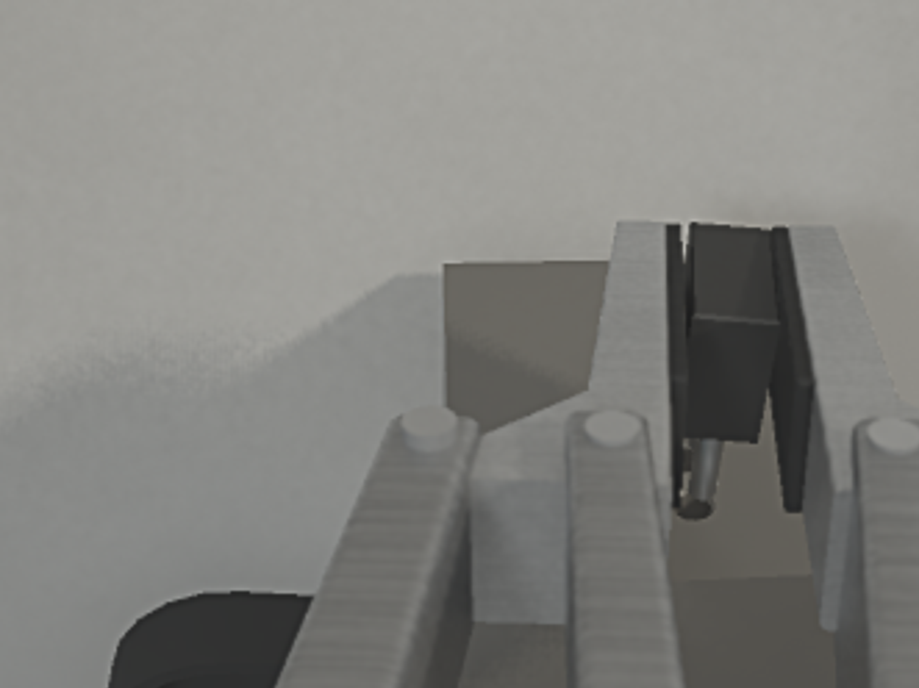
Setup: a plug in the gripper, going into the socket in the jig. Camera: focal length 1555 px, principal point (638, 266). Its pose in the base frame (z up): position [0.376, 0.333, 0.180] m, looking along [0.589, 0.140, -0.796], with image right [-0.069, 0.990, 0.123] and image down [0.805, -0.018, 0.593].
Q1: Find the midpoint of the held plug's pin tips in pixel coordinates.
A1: (700, 466)
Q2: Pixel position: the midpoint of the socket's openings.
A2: (687, 480)
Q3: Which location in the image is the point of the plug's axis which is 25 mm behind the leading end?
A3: (729, 294)
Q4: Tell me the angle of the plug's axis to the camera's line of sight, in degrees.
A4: 47 degrees
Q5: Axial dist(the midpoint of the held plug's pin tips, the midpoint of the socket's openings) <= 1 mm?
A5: No
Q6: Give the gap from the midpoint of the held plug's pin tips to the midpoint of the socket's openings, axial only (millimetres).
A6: 5.4 mm
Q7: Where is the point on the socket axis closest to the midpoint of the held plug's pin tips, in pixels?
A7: (691, 447)
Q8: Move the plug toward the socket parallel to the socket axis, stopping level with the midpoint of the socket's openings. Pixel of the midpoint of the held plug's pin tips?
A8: (696, 499)
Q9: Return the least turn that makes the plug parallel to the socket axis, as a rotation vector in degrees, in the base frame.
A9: [0, 0, 2]
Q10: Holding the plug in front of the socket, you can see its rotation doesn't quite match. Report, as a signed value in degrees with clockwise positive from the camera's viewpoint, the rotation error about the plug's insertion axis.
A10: +8 degrees
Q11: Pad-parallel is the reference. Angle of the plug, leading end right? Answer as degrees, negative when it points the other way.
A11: -4
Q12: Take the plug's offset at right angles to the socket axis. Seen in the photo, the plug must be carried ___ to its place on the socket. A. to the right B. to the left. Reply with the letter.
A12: B
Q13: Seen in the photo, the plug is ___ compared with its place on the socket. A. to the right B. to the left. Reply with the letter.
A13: A
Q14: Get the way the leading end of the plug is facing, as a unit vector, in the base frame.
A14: [1.00, -0.03, 0.00]
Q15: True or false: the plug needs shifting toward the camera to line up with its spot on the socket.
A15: False
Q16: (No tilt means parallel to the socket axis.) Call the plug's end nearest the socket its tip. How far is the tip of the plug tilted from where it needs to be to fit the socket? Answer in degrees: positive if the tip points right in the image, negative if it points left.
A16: -2°
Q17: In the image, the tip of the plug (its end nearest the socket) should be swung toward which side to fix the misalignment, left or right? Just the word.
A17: right
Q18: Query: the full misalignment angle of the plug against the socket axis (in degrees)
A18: 2 degrees
